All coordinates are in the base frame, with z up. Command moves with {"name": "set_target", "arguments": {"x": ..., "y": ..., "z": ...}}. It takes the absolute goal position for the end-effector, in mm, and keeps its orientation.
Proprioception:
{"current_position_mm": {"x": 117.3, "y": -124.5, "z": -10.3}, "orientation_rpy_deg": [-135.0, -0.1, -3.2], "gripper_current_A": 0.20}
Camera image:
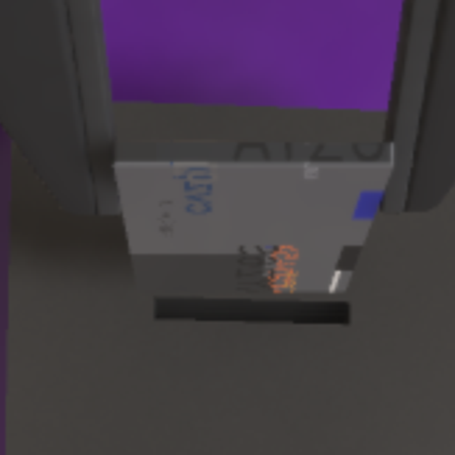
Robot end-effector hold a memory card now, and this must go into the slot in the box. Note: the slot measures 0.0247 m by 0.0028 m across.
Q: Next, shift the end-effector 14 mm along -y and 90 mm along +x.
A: {"name": "set_target", "arguments": {"x": 207.3, "y": -138.5, "z": -10.3}}
